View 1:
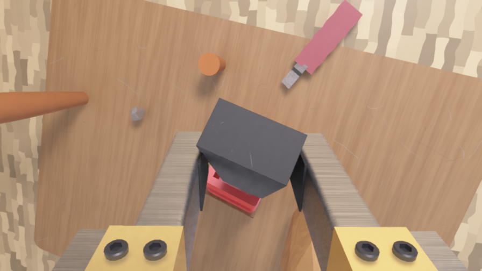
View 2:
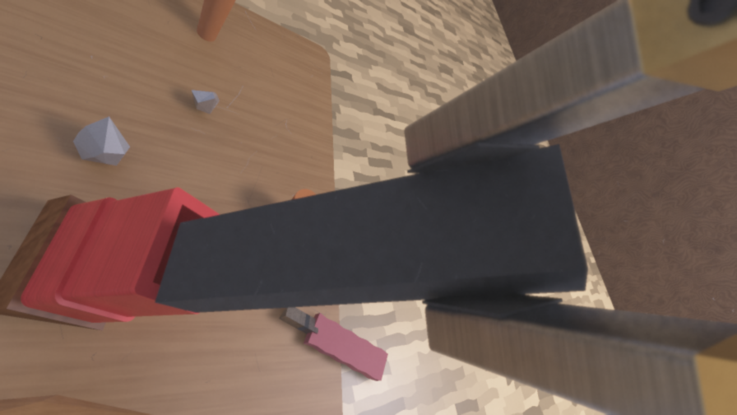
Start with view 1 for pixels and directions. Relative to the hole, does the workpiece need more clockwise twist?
Yes.
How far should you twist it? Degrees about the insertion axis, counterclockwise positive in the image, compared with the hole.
-3
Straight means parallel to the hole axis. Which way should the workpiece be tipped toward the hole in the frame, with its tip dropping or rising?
dropping
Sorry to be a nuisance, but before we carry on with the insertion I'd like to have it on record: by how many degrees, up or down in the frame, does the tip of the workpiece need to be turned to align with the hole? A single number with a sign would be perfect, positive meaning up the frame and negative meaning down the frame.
-3°
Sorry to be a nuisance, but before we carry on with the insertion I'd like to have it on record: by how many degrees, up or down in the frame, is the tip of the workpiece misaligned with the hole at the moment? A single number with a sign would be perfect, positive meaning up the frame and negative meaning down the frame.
+3°
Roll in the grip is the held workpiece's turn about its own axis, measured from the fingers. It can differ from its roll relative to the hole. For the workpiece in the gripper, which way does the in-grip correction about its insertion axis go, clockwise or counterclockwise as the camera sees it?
counterclockwise
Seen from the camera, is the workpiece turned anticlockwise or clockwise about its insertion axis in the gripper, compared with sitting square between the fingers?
Clockwise
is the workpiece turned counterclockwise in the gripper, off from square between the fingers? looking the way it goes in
no
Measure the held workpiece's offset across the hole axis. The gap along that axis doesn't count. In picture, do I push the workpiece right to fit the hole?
No
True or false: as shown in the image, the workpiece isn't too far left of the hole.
True
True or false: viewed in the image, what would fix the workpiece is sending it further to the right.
False
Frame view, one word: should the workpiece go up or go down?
up
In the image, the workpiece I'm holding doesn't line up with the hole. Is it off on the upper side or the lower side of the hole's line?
lower
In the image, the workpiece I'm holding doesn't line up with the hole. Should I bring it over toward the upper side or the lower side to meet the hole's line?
upper
